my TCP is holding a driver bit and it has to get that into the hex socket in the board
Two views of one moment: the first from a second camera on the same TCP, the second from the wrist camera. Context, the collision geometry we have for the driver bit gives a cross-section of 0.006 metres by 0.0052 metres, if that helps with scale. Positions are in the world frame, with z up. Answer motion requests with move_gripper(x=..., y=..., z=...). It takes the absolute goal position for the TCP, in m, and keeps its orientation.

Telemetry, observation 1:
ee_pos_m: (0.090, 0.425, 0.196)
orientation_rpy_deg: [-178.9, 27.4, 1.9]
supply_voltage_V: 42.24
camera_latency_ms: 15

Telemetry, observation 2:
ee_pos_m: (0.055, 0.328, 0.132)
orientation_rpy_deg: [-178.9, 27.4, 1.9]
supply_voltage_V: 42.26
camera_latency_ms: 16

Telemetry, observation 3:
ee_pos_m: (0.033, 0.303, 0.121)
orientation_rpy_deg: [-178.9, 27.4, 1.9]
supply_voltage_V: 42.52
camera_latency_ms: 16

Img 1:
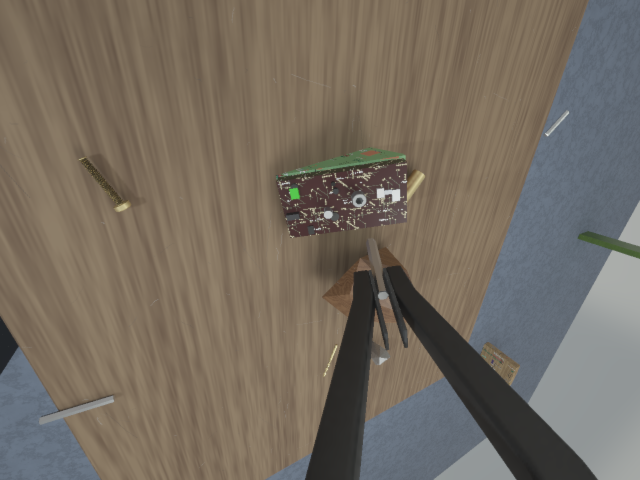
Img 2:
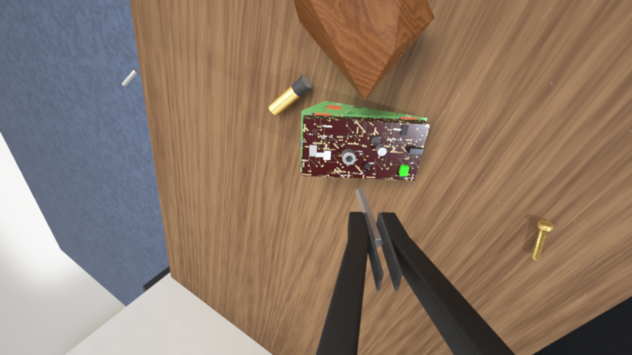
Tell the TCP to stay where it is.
move_gripper(x=0.033, y=0.303, z=0.121)
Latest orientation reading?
[-178.9, 27.4, 1.9]
